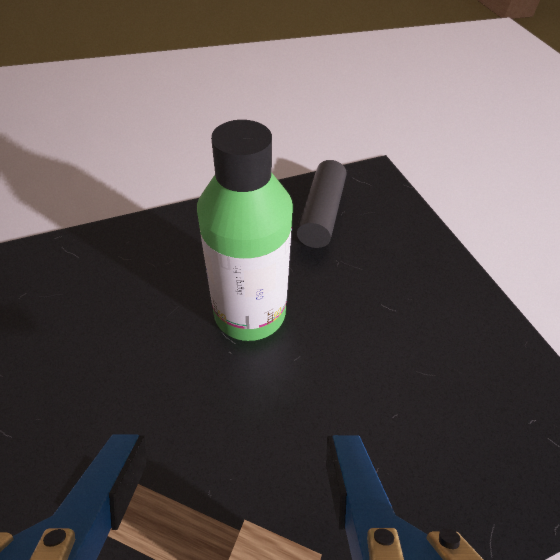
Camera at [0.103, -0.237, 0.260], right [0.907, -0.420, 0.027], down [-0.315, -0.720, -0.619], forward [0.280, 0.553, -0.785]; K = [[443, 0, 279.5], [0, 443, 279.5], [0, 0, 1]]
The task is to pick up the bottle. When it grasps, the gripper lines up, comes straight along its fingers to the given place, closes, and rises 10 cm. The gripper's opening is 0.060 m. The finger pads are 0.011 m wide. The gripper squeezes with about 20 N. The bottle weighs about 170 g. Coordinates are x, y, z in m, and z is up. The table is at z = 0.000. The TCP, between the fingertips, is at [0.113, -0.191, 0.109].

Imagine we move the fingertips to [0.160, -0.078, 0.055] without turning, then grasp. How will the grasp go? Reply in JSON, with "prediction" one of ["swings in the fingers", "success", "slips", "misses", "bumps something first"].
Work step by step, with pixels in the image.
Open fingertips: [194, 269] and [295, 271]
Their height above the table: 0.055 m
Way in: clear.
The fingers overlap it by 0.025 m from their tips.
Width at the pads: 0.048 m
Once gripped, the pads press on it about 15° from head-on.
Weight: about 170 g
Center of mass: [247, 253]
The pads can hold that.
Answer: {"prediction": "success"}

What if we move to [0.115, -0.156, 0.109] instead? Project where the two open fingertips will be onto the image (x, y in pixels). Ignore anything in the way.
[127, 363] and [287, 364]

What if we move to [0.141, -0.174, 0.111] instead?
[208, 375] and [371, 376]

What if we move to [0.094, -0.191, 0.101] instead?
[94, 481] and [275, 481]

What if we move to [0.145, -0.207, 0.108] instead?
[255, 458] and [434, 458]

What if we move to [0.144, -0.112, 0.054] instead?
[187, 324] and [296, 325]

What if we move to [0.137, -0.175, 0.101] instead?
[200, 391] and [358, 392]

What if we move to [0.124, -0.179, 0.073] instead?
[183, 439] and [327, 440]
